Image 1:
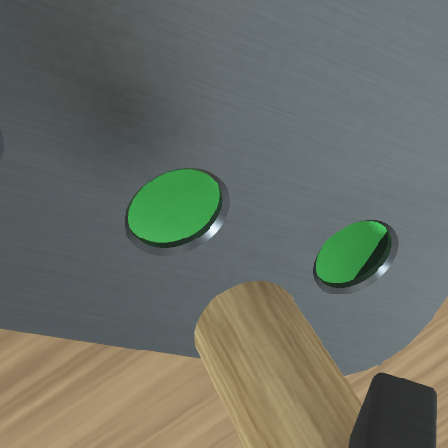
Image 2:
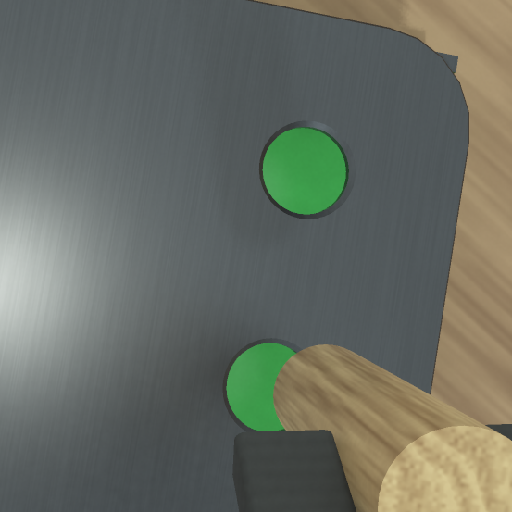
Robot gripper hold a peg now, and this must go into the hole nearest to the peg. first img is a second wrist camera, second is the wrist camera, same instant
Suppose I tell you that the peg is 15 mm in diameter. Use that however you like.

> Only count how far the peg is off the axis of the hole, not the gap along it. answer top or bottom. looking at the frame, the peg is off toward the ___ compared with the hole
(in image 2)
top

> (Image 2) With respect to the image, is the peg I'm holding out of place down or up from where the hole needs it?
up

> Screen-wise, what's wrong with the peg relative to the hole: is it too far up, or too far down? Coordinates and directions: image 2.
It's too far up on the screen.

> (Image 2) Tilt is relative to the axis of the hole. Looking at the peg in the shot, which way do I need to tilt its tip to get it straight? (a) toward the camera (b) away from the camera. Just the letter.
a

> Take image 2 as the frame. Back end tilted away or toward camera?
toward

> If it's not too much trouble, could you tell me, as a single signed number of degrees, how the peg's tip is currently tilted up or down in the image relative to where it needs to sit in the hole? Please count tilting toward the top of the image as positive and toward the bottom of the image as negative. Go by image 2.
+6°

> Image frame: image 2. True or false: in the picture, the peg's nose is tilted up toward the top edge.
True
